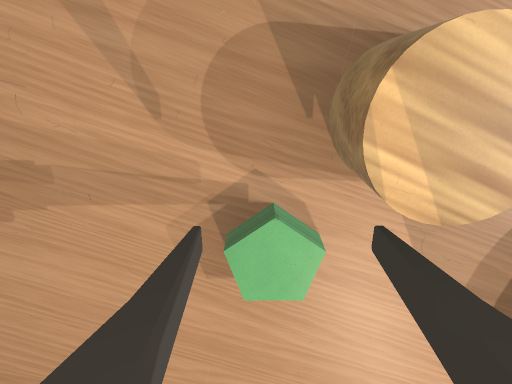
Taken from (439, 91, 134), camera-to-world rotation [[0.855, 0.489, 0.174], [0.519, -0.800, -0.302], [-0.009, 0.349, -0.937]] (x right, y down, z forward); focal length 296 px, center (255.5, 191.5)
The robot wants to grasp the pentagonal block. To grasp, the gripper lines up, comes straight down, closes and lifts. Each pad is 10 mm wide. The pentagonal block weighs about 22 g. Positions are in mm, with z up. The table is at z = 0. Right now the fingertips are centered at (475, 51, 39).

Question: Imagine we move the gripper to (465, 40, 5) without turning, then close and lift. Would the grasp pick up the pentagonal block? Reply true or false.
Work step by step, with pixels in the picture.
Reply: Open fingertips: (185, 209) and (314, 208)
Their height above the table: 5 mm
Way in: clear.
The fingers overlap it by 13 mm from their tips.
They only catch its edge, so the first finger pushes it aside.
Answer: false
